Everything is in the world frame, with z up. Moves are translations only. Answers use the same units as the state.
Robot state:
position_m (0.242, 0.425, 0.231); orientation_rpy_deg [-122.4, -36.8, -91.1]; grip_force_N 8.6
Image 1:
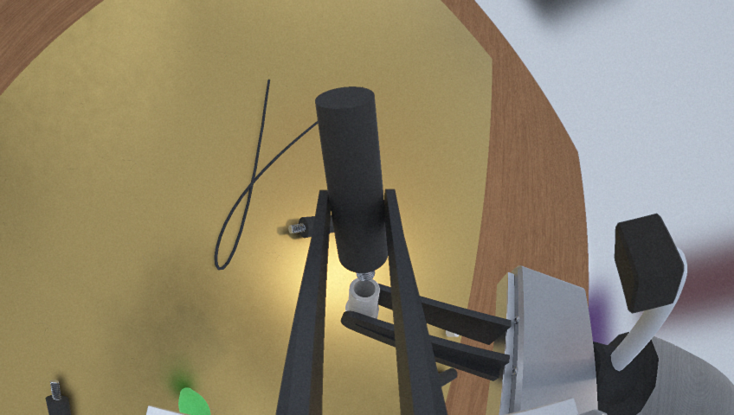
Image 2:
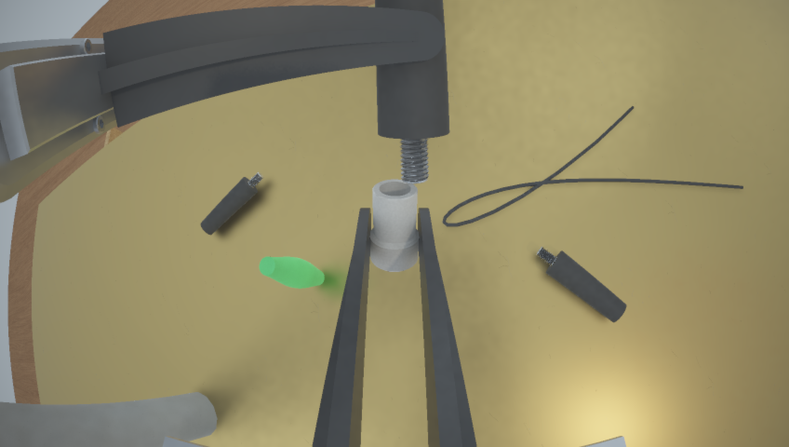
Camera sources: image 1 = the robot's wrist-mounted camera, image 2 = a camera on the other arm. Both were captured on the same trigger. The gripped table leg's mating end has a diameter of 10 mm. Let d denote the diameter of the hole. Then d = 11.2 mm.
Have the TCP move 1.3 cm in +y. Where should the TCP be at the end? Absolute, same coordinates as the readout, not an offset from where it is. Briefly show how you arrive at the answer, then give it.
Now at (0.242, 0.425, 0.231)
Move by (0.000, 0.013, 0.000)
x: 0.242 + 0.000 = 0.242
y: 0.425 + 0.013 = 0.438
z: 0.231 + 0.000 = 0.231
Final answer: (0.242, 0.438, 0.231)
